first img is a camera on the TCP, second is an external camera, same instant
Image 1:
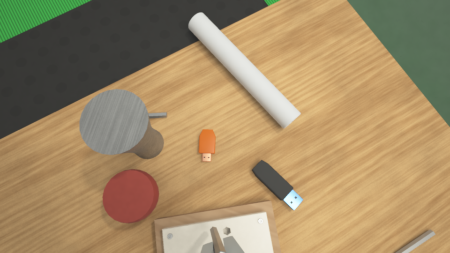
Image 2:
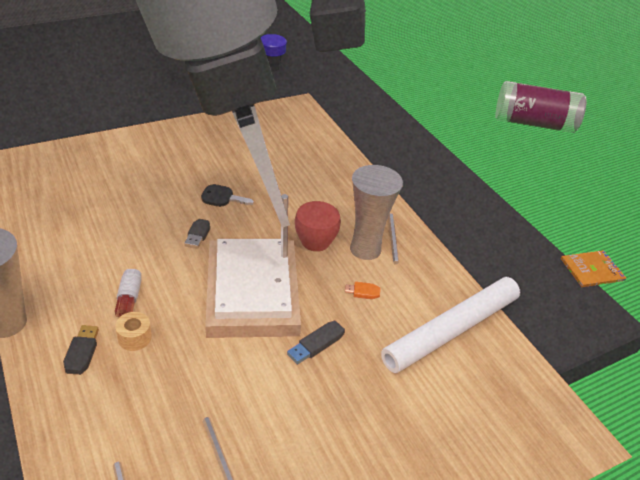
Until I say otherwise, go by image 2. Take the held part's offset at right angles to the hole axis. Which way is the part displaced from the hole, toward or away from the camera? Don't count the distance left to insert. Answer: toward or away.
away
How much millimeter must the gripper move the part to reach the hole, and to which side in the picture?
4 mm to the left
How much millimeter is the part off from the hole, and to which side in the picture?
4 mm to the right
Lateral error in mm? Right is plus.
4 mm
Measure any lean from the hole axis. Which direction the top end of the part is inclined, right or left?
It is inclined to the left.
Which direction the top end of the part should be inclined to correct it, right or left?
It should be inclined to the right.
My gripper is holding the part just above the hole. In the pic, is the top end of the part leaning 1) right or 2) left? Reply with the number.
2
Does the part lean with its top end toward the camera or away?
toward
